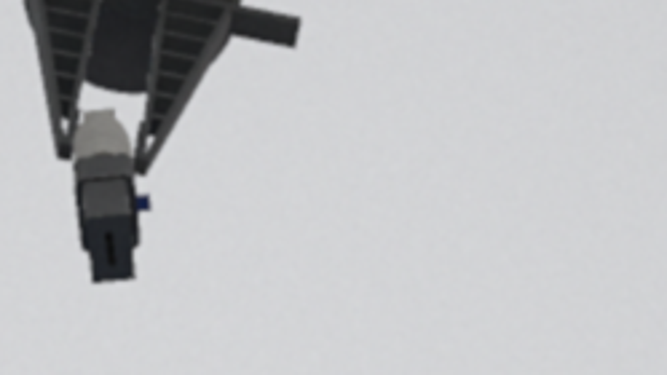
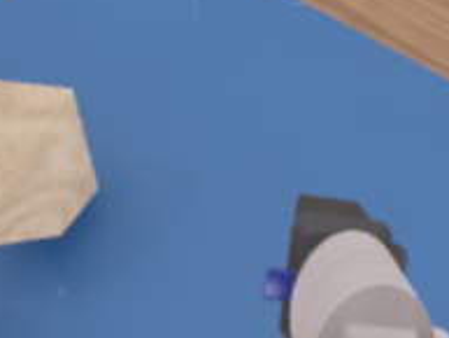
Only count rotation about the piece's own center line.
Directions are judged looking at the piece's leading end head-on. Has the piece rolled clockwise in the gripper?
no

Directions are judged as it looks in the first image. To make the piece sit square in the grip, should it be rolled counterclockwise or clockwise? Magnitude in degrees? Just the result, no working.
clockwise, 15.6 degrees

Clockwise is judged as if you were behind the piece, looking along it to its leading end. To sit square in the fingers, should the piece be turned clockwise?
no
